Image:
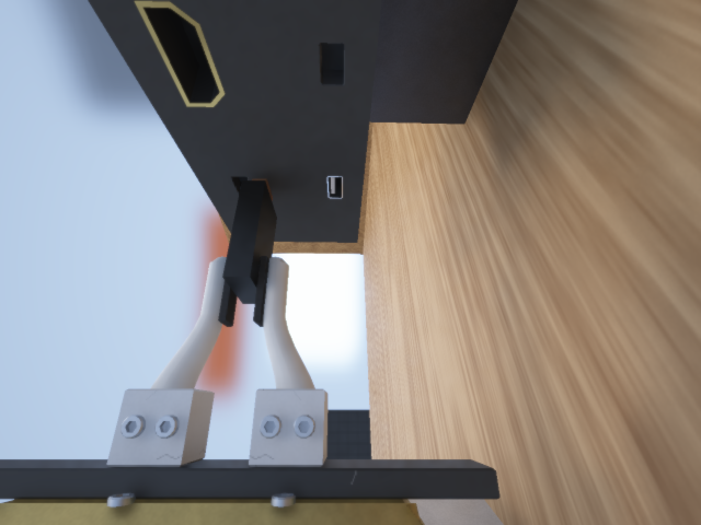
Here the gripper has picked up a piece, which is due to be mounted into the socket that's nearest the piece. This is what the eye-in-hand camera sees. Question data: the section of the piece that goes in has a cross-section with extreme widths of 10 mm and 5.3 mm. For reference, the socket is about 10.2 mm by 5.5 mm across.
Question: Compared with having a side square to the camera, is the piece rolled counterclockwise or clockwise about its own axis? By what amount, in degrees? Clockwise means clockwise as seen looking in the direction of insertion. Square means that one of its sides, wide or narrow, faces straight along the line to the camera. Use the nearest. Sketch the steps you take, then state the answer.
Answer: Across its leading end, its midline runs from (255, 188) to (269, 188)
Square to the camera, that would run from (255, 186) to (269, 189)
So it's rolled about 19° counterclockwise
Answer: 19° counterclockwise

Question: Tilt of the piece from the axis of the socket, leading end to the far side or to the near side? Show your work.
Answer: If it were straight, the piece would be seen about 55° from end-on
It's seen about 50° from end-on
Its rear end leans 55 - 50 = 5° to the near side, so its leading end points to the far side
Answer: Far side

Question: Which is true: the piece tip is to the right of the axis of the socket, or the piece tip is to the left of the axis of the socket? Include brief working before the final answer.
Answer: Leading end at (262, 188), socket at (242, 186)
Gap along the axis ≈ 1.3 mm
Pushed straight in, it lands at (263, 184)
Its miss has a component of 20.0 px right
Scale that way ≈ 2.95 px/mm
Offset = 20.0 / 2.95 = 6.8 mm
Answer: Right

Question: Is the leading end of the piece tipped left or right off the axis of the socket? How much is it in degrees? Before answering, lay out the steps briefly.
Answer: Leading end at (262, 188)
30 mm back along its center line: (250, 262)
If it were straight, that would be at (253, 265)
The difference has a component of 2.9 px left
At about 3.3 px/mm, that's 2.9 / 3.3 = 0.9 mm
Its rear end leans asin(0.9 / 30) = 2° that way, so its leading end points right
Answer: 2° right

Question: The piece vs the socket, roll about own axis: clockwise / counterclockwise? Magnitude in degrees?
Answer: 2° counterclockwise

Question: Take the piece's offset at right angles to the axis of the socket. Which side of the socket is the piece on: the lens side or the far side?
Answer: the lens side
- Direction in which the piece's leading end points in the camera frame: [0.00, -0.88, 0.47]
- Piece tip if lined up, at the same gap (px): (242, 189)
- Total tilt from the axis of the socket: 5°
